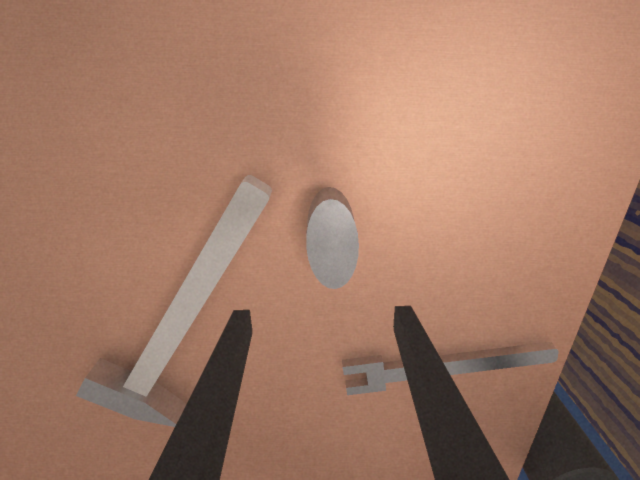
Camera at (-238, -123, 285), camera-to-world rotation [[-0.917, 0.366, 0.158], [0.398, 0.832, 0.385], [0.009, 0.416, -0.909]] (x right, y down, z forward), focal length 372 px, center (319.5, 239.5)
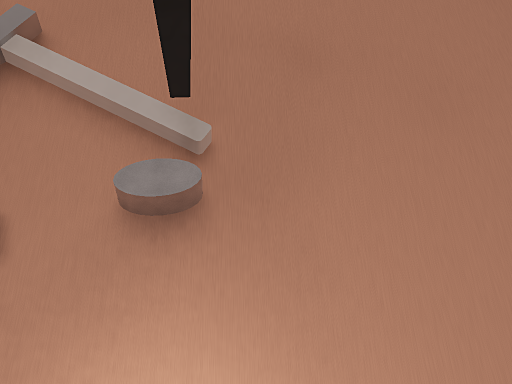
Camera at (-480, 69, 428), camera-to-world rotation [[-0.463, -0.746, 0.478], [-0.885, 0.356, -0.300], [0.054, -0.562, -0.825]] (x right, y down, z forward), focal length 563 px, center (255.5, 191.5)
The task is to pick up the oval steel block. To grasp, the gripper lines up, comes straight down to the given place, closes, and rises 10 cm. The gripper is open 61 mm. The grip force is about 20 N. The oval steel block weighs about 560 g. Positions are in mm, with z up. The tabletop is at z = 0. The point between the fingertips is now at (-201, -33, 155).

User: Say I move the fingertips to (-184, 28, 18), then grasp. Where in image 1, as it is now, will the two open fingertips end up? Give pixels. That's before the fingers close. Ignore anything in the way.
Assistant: (293, 281) and (366, 279)

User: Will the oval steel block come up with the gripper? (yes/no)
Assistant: no
